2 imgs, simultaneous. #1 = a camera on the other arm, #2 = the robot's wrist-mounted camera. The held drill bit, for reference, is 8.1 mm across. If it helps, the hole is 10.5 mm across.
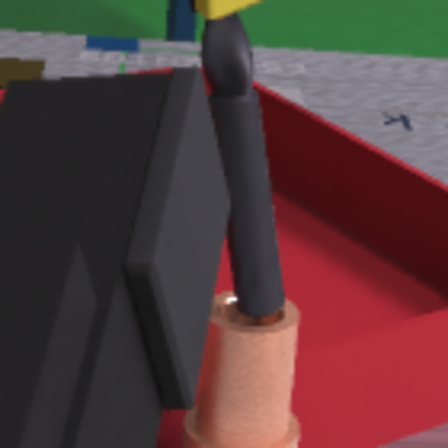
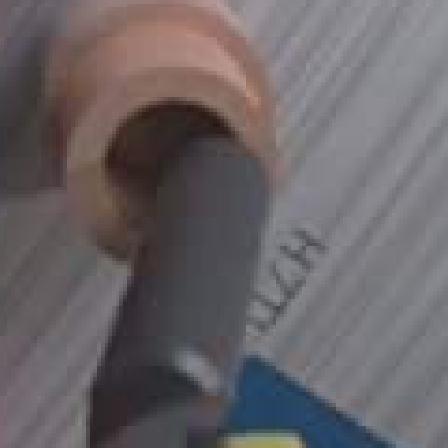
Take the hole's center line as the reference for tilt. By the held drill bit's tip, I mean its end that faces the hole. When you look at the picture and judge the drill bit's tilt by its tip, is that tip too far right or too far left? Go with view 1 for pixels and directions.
The tip is too far right.
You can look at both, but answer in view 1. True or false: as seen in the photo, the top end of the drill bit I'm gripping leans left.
True
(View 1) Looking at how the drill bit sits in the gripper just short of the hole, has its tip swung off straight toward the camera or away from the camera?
Its tip has swung 2.6° toward the camera.
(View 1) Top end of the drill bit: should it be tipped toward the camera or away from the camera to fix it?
toward
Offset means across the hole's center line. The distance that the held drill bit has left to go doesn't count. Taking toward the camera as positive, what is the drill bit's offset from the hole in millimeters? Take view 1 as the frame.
2.9 mm
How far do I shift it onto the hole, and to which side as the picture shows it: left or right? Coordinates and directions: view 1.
1.6 mm to the left
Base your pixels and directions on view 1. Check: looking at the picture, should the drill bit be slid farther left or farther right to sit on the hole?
Farther left
